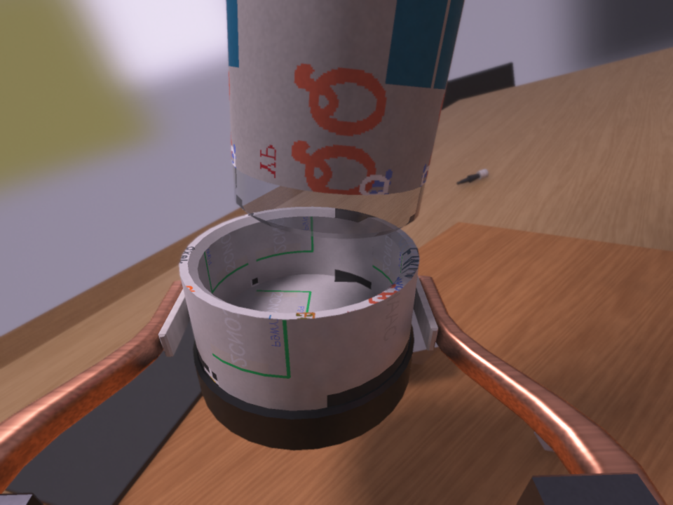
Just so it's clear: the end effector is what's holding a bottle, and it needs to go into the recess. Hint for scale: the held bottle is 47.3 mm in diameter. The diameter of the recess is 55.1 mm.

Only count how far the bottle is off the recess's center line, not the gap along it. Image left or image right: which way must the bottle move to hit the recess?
Image left
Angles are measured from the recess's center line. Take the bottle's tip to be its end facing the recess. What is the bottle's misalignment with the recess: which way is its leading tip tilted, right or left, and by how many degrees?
Left, 5 degrees
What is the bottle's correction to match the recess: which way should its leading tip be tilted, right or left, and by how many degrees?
Right, 5 degrees
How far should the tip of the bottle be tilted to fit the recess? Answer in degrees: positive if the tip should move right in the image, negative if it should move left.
+5°
